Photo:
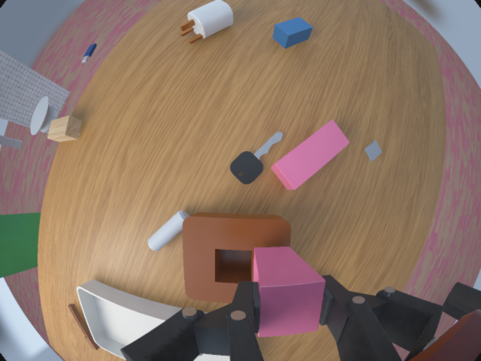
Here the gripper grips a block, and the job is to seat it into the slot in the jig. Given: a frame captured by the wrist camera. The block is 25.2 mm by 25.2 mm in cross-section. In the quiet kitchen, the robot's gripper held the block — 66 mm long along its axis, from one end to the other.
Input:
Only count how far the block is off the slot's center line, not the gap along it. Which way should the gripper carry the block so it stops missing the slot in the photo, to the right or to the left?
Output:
It should carry it to the left.
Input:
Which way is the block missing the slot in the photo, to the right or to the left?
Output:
It's missing it to the right.
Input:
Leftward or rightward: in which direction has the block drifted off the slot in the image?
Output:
Rightward
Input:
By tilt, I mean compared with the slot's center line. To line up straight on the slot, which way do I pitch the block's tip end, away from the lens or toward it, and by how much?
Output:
Toward the lens, 5°
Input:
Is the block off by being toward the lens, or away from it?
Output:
Toward the lens, 3.8 mm.
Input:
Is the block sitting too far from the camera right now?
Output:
No
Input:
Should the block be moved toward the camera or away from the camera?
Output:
away from the camera
